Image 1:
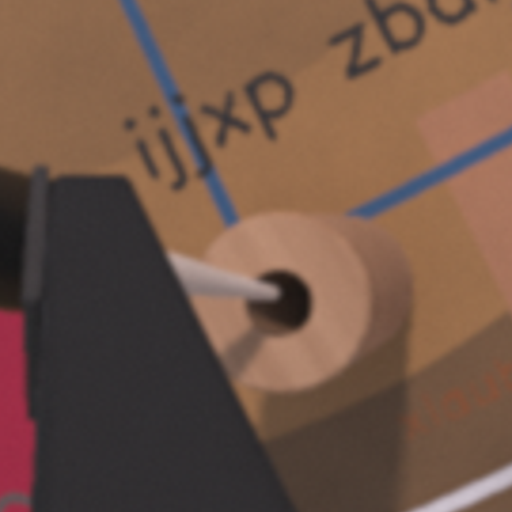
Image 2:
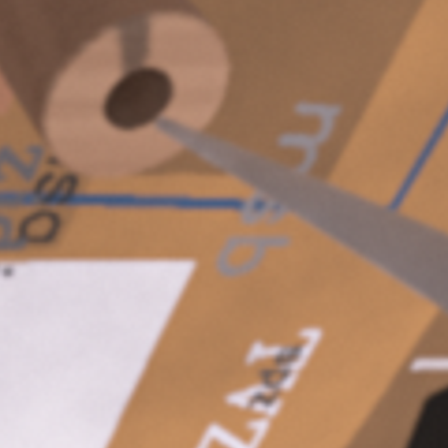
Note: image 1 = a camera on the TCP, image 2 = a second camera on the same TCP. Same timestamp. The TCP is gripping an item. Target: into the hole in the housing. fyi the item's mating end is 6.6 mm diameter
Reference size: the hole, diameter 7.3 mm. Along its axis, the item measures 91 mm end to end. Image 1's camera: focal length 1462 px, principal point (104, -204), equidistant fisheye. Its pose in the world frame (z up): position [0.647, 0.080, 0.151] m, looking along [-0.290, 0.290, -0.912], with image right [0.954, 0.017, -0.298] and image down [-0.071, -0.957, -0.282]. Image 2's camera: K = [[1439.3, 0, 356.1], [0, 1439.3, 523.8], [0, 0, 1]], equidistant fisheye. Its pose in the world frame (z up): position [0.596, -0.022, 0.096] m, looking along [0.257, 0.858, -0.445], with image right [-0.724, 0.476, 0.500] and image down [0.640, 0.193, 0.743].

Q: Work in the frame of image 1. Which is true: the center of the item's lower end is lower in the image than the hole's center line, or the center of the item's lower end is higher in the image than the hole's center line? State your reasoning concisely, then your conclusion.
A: Tip at (273, 293), hole at (279, 303)
Gap along the axis ≈ 3.1 mm
Pushed straight in, it lands at (278, 292)
Its miss has a component of 11.2 px toward the top of the picture
Scale that way ≈ 9.4 px/mm
Offset = 11.2 / 9.4 = 1.2 mm
Answer: higher
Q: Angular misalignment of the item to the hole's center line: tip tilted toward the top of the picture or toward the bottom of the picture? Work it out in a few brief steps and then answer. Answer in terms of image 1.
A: Tip at (273, 293)
30 mm back along its center line: (95, 259)
If it were straight, that would be at (204, 308)
The difference has a component of 48.4 px toward the top of the picture
At about 11.64 px/mm, that's 48.4 / 11.64 = 4.2 mm
Its rear end leans asin(4.2 / 30) = 8° that way, so its tip points toward the bottom of the picture
Answer: down
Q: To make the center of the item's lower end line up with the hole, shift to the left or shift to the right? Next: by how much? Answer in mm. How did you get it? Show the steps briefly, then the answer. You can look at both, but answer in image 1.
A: Tip at (273, 293), hole at (279, 303)
Gap along the axis ≈ 3.1 mm
Pushed straight in, it lands at (278, 292)
Its miss has a component of 0.2 px to the left
Scale that way ≈ 9.41 px/mm
Offset = 0.2 / 9.41 = 0.0 mm
Answer: 0.0 mm
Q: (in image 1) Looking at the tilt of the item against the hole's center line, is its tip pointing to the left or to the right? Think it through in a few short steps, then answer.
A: Tip at (273, 293)
30 mm back along its center line: (95, 259)
If it were straight, that would be at (204, 308)
The difference has a component of 115.9 px to the left
At about 11.42 px/mm, that's 115.9 / 11.42 = 10.1 mm
Its rear end leans asin(10.1 / 30) = 20° that way, so its tip points to the right
Answer: right
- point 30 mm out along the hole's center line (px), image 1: (213, 320)
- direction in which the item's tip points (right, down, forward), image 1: [0.60, 0.36, 0.71]
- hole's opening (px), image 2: (138, 99)
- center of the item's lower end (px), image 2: (160, 122)
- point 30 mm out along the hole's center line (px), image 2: (289, 309)
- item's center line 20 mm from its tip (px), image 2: (323, 206)
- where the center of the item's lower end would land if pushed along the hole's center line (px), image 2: (146, 104)
